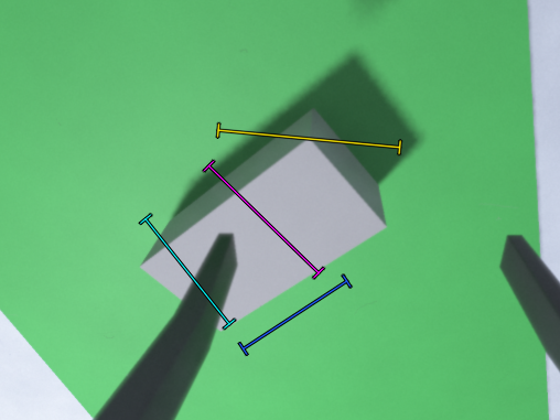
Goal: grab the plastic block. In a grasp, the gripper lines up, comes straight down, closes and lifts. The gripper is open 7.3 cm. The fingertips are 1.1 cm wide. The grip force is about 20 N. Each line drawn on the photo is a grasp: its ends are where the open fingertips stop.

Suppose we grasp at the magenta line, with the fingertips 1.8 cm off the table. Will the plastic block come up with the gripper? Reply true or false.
true
